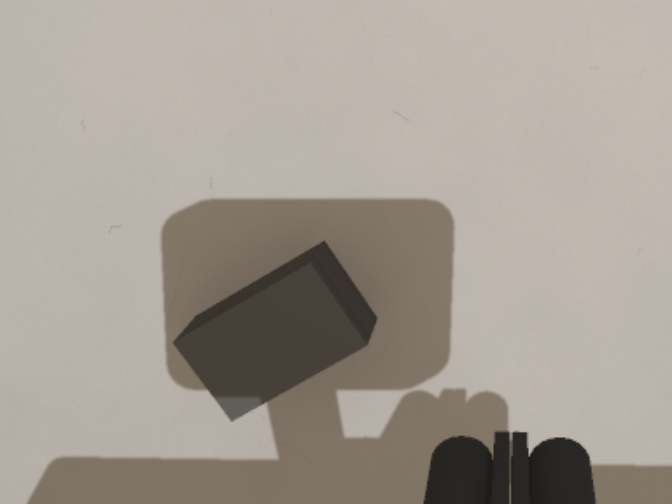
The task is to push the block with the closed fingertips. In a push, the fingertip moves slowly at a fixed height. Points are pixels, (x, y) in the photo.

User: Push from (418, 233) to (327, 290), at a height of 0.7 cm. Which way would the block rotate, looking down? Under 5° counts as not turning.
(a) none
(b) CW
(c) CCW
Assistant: a
